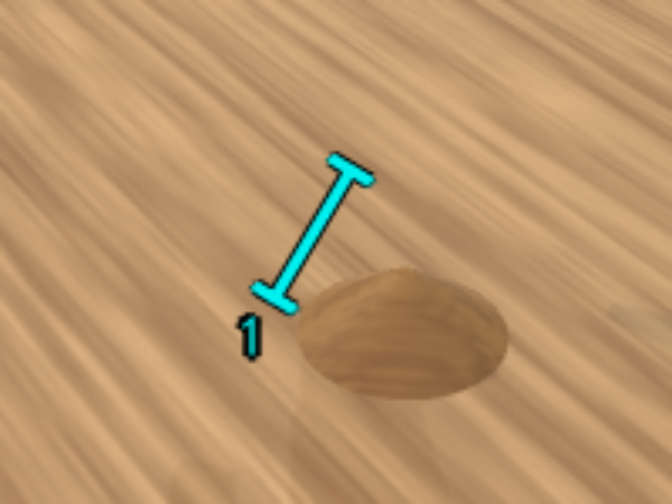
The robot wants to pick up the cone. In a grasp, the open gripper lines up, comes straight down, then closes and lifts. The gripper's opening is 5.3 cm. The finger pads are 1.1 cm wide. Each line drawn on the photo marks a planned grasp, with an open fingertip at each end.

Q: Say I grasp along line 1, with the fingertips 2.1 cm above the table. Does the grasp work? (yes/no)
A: no
